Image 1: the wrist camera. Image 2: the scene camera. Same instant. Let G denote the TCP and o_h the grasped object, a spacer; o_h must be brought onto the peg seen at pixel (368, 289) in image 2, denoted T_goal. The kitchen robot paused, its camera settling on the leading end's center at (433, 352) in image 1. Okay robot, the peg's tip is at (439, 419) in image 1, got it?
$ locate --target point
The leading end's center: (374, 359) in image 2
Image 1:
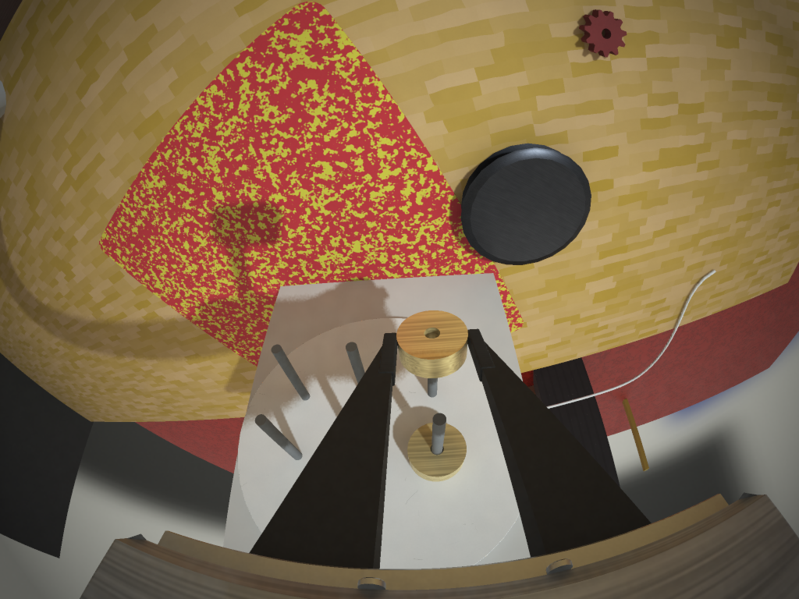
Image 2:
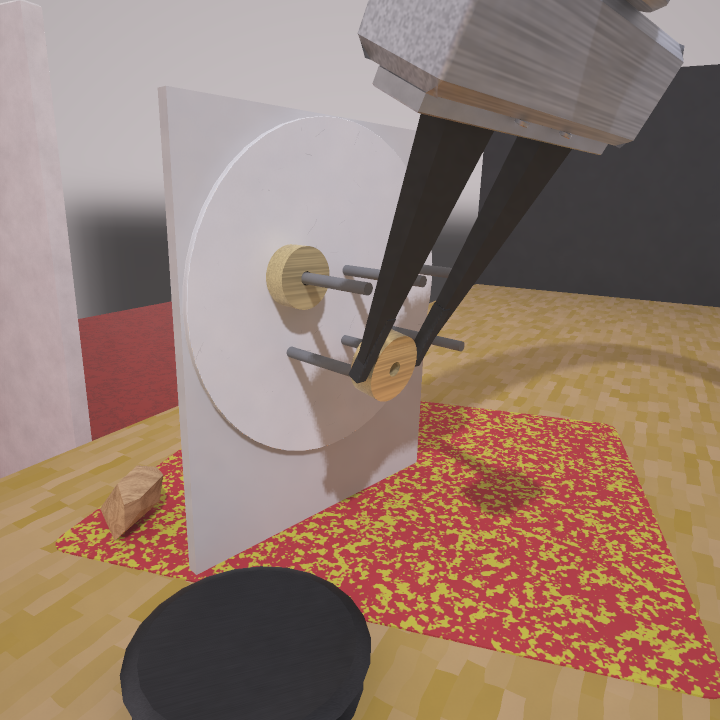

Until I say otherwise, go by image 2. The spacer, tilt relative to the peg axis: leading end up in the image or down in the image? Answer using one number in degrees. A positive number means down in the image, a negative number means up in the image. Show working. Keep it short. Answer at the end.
Leading end at (374, 359)
10 mm back along its center line: (389, 366)
If it were straight, that would be at (389, 363)
The difference has a component of 3.1 px down in the image
At about 2.04 px/mm, that's 3.1 / 2.04 = 1.5 mm
Its rear end leans asin(1.5 / 10) = 9° that way, so its leading end points up in the image
So: -9

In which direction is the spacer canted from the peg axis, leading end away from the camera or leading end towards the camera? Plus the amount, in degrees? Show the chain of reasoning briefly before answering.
Leading end at (374, 359)
10 mm back along its center line: (389, 366)
If it were straight, that would be at (389, 363)
The difference has a component of 0.9 px away from the camera
At about 1.26 px/mm, that's 0.9 / 1.26 = 0.7 mm
Its rear end leans asin(0.7 / 10) = 4° that way, so its leading end points towards the camera
So: 4° towards

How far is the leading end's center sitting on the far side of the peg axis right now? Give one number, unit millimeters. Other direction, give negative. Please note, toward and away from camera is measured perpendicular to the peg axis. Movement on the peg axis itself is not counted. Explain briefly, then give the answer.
Image 2: leading end at (374, 359), peg at (368, 289)
Image 1: leading end at (433, 352), peg at (439, 419)
Let g be the gap along the axis, d the offset away from image 2's camera, and s the offset downward in image 2
s ≈ 33.1 mm
In image 2 it looks 8.7 mm out along the axis: 0.75 g + 0.66 d - 0.05 s = 8.7
In image 1 it looks -5.6 mm across the axis (right is positive): -0.99 d + 0.15 s = -5.6
Solving: g = 4.4 mm, d = 10.7 mm
So: +10.7
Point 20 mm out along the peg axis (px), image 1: (440, 400)
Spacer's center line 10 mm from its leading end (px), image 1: (432, 338)
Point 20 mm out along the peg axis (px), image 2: (400, 294)
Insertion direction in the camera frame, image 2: [-0.73, -0.21, 0.65]
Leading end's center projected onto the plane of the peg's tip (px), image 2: (367, 357)
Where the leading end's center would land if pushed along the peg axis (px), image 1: (432, 357)

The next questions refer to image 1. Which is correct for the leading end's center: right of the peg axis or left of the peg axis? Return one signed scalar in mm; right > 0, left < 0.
-4.4

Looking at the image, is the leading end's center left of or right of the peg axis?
Left
